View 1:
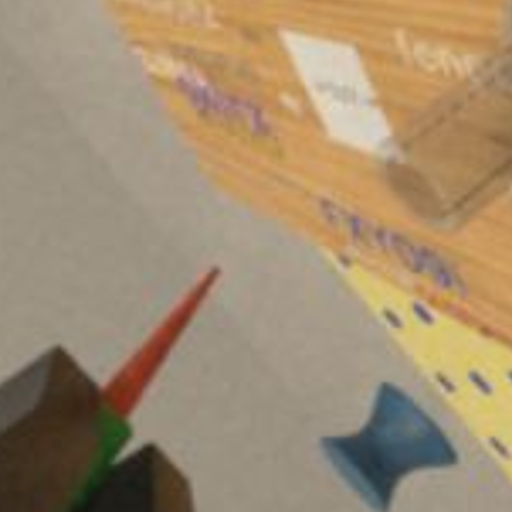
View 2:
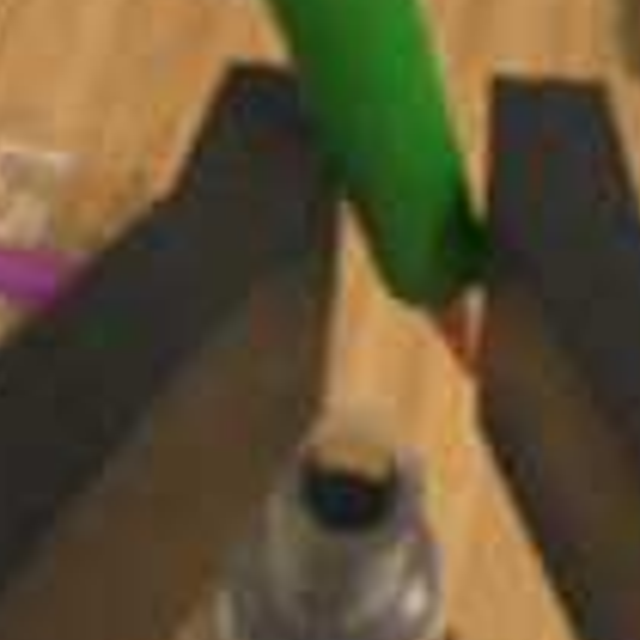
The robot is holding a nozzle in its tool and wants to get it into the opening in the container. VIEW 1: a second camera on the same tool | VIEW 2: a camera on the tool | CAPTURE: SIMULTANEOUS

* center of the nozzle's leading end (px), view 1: (217, 268)
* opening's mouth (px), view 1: (414, 190)
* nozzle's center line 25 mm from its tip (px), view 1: (116, 401)
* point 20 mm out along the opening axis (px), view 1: (313, 270)
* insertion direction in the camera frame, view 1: [0.79, -0.62, 0.05]
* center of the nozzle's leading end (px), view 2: (470, 373)
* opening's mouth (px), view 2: (349, 480)
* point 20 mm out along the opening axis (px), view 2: (363, 414)
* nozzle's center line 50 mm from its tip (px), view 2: (388, 132)
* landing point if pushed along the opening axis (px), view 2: (435, 483)
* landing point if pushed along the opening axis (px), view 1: (381, 138)
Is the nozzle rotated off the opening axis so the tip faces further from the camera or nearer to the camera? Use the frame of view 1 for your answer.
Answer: nearer
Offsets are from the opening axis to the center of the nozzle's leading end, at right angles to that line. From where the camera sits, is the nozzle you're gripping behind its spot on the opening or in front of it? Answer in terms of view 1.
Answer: In front
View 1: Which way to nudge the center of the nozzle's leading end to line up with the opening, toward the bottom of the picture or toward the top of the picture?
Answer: down
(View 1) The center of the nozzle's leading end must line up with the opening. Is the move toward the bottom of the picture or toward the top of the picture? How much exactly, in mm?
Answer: down, 9.2 mm
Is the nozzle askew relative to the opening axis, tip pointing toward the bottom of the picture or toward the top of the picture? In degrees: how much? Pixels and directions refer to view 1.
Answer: up, 14°
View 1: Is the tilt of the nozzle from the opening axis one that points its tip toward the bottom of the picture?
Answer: no
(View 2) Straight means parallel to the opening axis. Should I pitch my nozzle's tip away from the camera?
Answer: No.
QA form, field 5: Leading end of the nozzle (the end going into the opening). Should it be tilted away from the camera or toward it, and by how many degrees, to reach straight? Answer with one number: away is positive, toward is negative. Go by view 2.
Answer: -5°
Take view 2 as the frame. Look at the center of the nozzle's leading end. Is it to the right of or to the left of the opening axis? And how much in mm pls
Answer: right, 9.5 mm
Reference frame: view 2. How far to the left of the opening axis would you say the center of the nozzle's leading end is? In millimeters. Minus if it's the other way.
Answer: -9.5
